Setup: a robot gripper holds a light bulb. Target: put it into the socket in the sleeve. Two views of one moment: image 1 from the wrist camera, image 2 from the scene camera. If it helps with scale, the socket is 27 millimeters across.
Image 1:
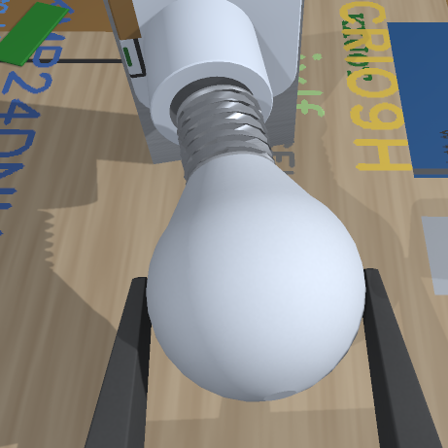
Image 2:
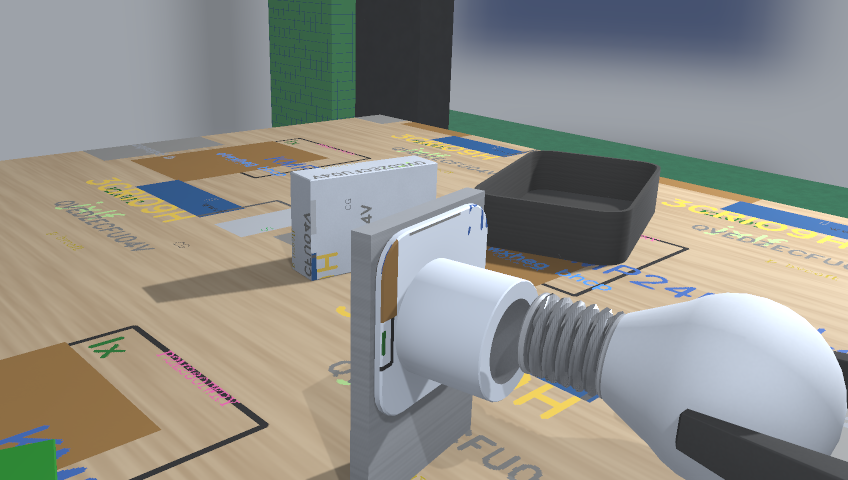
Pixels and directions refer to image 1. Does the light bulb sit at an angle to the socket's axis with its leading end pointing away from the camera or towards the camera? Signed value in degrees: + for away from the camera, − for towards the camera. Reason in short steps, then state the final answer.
If it were straight, the light bulb would be seen about 46° from end-on
It's seen about 47° from end-on
Its tail end leans 47 - 46 = 1° away from the camera, so its leading end points towards the camera
Final answer: -1
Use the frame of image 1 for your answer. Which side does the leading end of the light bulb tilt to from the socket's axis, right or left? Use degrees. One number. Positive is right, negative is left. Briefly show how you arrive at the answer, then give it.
Leading end at [217, 115]
50 mm back along its center line: [250, 262]
If it were straight, that would be at [247, 261]
The difference has a component of 3.1 px right
At about 4.02 px/mm, that's 3.1 / 4.02 = 0.8 mm
Its tail end leans asin(0.8 / 50) = 1° that way, so its leading end points left
Final answer: -1
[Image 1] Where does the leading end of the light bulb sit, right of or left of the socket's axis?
right
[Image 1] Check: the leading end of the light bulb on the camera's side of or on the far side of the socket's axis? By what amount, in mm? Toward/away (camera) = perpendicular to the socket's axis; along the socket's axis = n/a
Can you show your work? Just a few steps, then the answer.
Image 1: leading end at [217, 115], socket at [213, 110]
Image 2: leading end at [535, 332], socket at [511, 341]
Let g be the gap along the axis, d the offset away from image 1's camera, and s the offset to the right in image 1
s ≈ 1.2 mm
In image 1 it looks 1.7 mm out along the axis: 0.72 g + 0.7 d = 1.7
In image 2 it looks -4.7 mm across the axis (down is positive): 0.85 d - 0.52 s = -4.7
Solving: g = 7.0 mm, d = -4.8 mm
Final answer: camera's side, 4.8 mm
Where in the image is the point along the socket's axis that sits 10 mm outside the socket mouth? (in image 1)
[217, 134]
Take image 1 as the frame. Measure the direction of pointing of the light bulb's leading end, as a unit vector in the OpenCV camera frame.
[-0.21, -0.84, 0.49]
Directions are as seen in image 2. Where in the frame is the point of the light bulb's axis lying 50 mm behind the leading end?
[705, 383]
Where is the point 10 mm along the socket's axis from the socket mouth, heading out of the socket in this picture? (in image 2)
[541, 350]
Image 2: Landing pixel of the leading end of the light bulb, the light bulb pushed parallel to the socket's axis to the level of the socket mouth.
[514, 325]
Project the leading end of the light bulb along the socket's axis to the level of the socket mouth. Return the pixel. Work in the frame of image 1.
[214, 98]
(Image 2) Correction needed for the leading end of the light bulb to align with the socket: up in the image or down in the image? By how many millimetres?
down, 4.7 mm
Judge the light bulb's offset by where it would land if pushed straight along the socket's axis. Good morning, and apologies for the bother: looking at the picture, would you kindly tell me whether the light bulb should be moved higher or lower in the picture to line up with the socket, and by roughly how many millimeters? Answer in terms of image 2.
Lower, by 4.7 mm
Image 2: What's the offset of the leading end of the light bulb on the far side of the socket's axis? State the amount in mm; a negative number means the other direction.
-1.4
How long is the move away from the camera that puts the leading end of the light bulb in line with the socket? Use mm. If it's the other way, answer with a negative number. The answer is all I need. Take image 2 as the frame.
1.4
